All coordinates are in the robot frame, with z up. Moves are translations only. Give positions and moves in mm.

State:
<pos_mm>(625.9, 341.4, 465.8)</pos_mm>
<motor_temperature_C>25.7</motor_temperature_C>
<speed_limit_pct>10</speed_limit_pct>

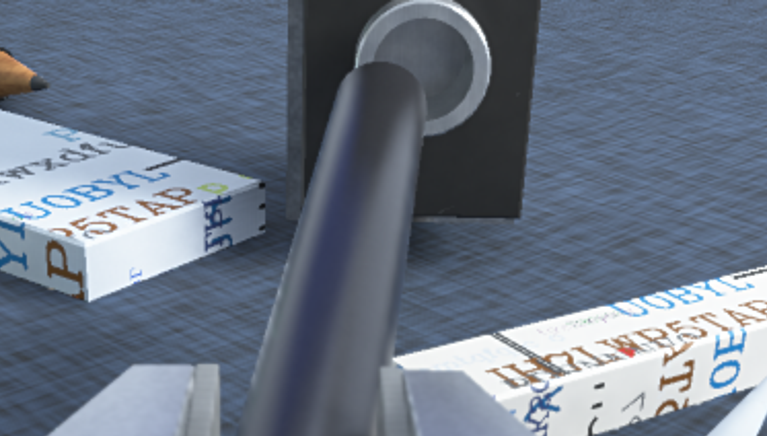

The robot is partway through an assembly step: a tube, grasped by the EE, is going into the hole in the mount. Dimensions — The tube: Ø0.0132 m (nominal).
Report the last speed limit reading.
10%
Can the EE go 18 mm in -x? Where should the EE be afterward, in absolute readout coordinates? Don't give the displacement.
(607.9, 341.4, 465.8)
